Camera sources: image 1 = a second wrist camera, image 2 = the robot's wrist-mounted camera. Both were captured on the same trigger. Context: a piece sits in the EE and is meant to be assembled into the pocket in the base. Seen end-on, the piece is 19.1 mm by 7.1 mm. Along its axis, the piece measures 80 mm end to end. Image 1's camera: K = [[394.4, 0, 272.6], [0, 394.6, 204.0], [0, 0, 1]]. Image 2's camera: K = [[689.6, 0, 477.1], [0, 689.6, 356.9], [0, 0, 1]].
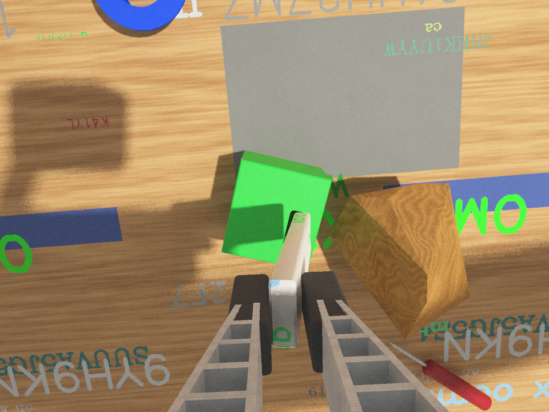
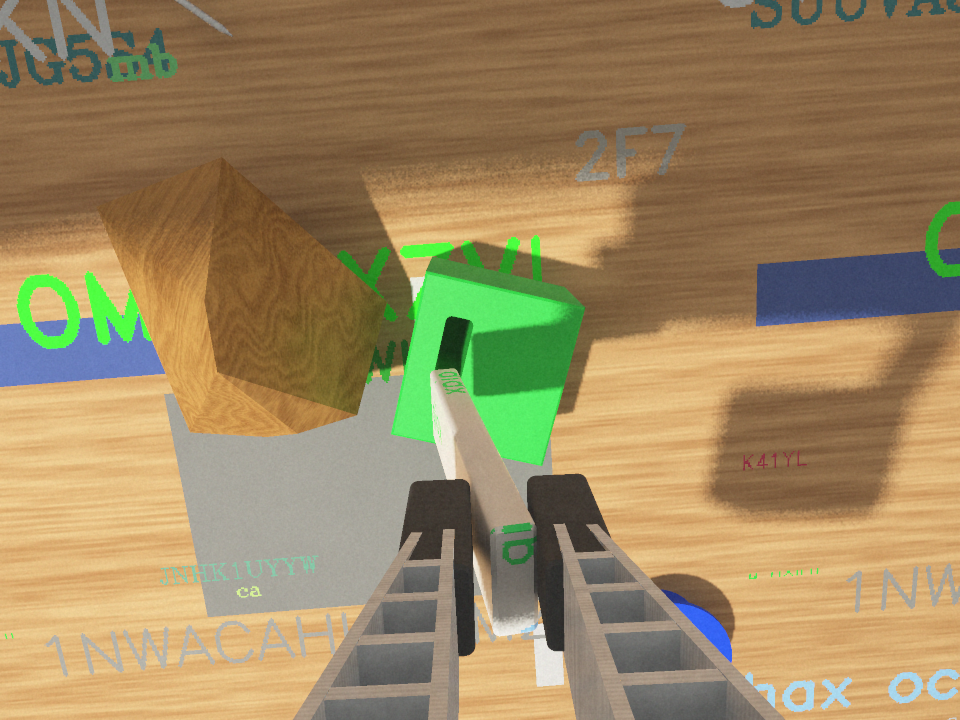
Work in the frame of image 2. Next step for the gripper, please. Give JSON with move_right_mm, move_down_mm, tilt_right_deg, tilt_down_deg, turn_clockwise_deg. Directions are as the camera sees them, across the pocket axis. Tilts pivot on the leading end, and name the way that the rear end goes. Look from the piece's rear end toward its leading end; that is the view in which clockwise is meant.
{"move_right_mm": 1.8, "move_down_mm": -7.3, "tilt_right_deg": -9, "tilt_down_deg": -2, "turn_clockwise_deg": 15}
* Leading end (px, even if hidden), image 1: (302, 232)
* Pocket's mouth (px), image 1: (294, 229)
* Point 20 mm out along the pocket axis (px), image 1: (297, 242)
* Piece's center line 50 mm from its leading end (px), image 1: (292, 273)
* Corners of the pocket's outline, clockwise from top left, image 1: (291, 209), (306, 213), (297, 248), (282, 245)
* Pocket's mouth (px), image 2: (453, 350)
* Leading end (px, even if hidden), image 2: (445, 403)
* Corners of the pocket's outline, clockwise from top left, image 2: (447, 314), (474, 321), (459, 385), (432, 380)
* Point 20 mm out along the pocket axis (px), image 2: (452, 368)
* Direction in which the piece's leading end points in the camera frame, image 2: [-0.18, -0.28, 0.94]
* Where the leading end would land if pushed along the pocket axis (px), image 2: (447, 374)
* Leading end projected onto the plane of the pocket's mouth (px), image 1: (297, 216)

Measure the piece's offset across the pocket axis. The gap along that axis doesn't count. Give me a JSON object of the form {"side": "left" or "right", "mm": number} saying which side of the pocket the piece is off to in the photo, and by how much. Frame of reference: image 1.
{"side": "right", "mm": 4}

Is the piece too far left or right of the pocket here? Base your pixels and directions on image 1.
right
